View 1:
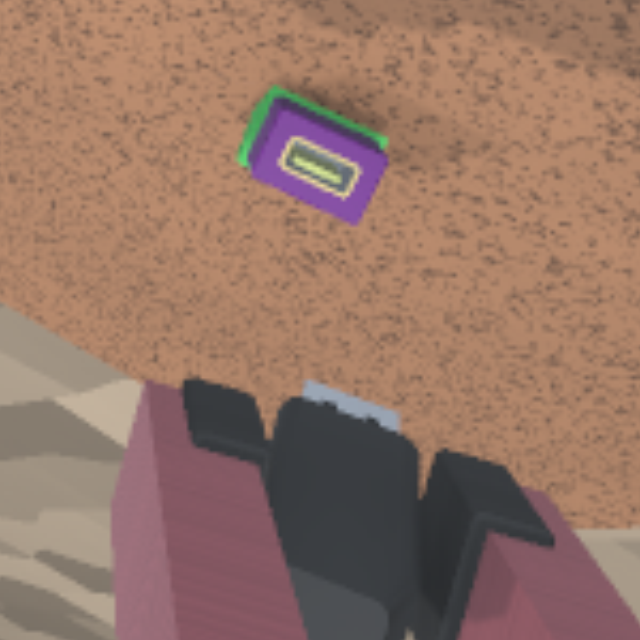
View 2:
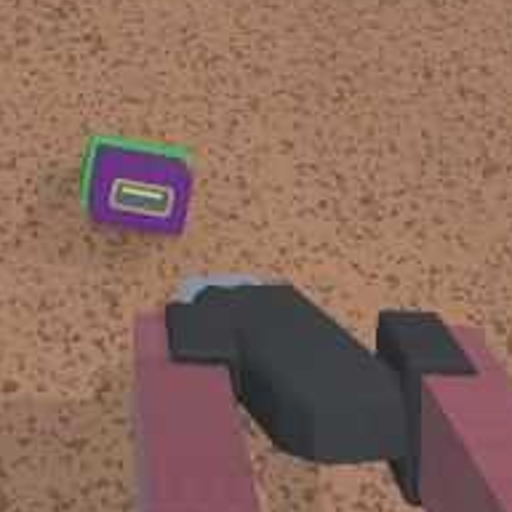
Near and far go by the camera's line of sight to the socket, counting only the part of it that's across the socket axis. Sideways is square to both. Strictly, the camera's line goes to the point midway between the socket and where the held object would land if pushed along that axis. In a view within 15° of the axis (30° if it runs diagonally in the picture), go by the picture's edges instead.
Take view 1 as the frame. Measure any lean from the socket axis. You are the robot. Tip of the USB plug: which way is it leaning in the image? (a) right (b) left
a

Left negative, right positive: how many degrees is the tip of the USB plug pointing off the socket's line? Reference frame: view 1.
10°

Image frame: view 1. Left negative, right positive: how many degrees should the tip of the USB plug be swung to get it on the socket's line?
-10°

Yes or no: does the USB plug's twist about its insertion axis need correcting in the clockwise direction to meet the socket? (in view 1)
Yes

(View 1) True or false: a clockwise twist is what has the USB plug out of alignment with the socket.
False

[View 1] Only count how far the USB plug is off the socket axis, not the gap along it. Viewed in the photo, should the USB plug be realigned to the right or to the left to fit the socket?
Right

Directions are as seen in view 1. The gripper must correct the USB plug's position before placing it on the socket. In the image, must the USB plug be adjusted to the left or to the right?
To the right

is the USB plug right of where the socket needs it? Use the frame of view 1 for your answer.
no

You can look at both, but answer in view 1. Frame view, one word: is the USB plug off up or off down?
down
